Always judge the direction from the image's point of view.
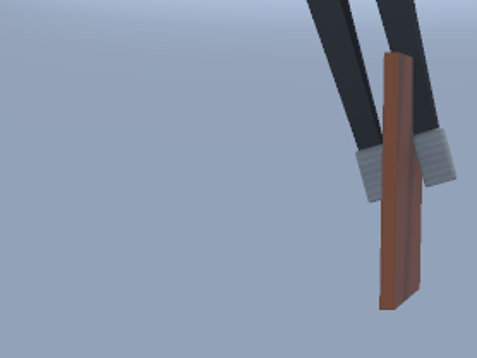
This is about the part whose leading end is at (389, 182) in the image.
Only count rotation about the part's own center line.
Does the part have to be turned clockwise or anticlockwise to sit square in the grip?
Anticlockwise
